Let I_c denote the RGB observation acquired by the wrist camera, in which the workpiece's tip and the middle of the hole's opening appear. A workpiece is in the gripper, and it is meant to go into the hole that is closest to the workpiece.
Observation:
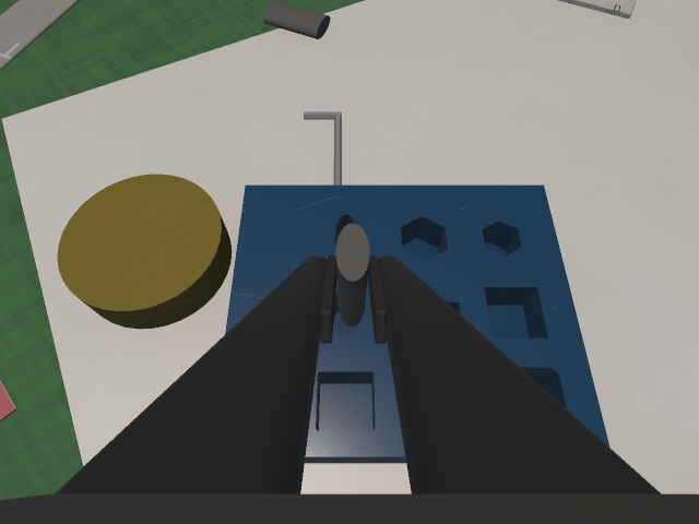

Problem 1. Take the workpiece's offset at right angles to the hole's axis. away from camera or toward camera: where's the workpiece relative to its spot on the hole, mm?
away from camera, 1.0 mm

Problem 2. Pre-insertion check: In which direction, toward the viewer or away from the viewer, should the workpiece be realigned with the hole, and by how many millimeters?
Toward the viewer, 1.0 mm

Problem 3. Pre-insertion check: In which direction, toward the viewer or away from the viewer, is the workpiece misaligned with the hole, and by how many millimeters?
Away from the viewer, 1.0 mm

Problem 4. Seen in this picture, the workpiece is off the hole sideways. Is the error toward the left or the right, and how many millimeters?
Toward the right, 1.7 mm

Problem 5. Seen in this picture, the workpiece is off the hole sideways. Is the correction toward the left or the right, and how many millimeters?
Toward the left, 1.7 mm
